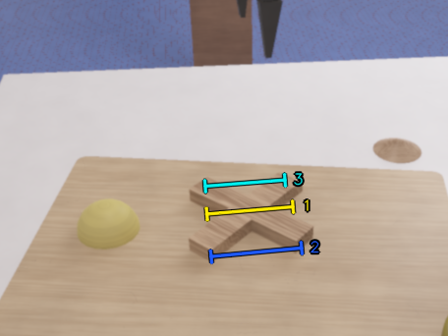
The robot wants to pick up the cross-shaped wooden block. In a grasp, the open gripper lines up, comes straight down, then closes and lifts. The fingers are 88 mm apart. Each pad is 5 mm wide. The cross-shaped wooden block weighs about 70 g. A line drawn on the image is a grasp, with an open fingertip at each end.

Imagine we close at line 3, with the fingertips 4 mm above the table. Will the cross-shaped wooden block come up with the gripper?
No
